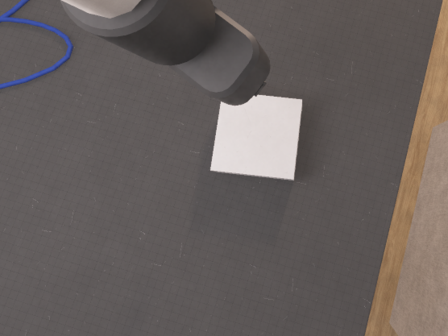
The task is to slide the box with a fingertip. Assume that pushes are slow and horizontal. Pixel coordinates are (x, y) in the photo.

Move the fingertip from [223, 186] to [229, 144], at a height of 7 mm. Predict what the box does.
It slides, and turns clockwise by about 30° (seen from above).
